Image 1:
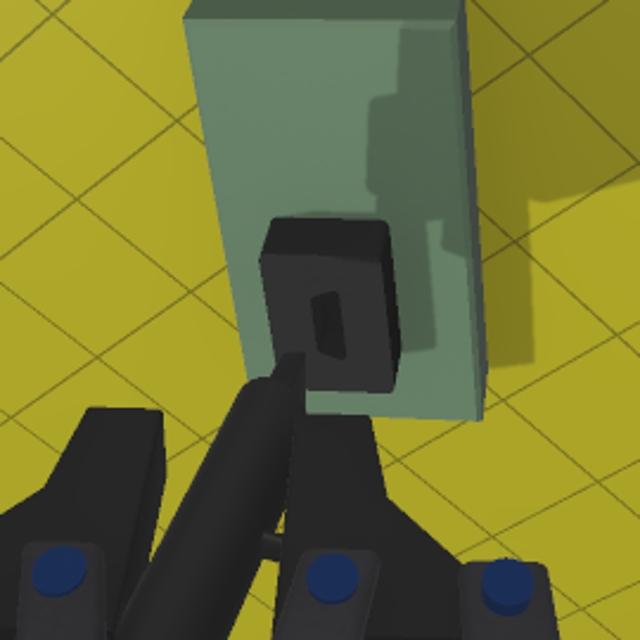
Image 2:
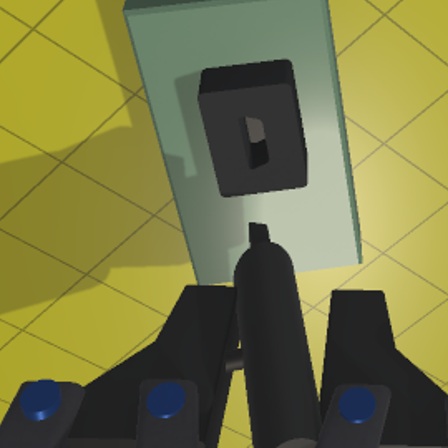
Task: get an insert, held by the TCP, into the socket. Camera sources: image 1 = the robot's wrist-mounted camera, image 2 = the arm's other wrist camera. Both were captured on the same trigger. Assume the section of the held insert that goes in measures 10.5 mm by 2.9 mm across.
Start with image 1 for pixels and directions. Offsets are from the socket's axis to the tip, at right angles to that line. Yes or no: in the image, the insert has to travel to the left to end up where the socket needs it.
No
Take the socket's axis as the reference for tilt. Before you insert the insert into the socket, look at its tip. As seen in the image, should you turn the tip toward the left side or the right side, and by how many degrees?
The left side, 9 degrees
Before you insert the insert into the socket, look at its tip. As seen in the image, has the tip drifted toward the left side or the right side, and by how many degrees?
The right side, 9 degrees
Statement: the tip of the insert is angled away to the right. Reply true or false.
true
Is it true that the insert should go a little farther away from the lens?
Yes
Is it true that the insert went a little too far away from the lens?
No
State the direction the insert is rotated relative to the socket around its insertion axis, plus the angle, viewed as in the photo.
clockwise, 7°
